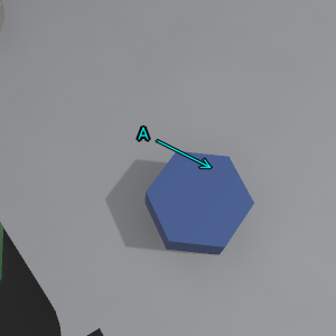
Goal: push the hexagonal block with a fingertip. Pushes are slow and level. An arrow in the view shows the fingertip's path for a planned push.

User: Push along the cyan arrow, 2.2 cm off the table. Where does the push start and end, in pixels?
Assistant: From (157, 140) to (210, 167)

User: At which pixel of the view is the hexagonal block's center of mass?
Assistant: (197, 202)

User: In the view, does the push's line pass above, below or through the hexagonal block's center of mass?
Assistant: Above it

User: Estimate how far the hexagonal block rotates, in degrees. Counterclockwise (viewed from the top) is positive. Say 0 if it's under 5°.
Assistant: -28
